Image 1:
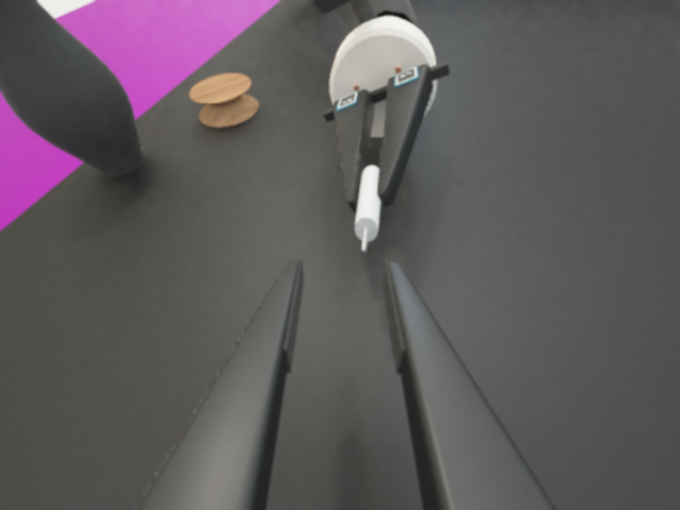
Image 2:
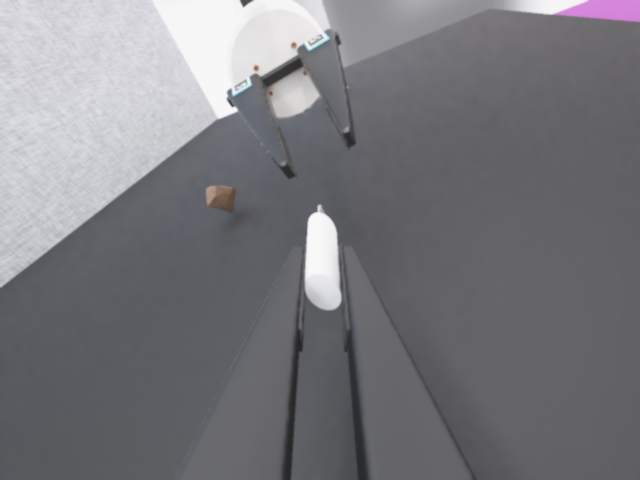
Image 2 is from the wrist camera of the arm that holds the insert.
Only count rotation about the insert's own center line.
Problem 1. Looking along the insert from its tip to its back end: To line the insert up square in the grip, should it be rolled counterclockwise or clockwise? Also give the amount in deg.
counterclockwise, 21°
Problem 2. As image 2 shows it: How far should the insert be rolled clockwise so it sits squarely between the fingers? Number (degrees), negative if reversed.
+21
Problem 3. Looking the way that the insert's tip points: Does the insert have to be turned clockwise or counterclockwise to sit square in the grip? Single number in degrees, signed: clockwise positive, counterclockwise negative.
+21
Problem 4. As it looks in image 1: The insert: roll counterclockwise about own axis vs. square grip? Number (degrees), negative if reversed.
-21
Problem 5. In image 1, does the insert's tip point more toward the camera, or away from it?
toward
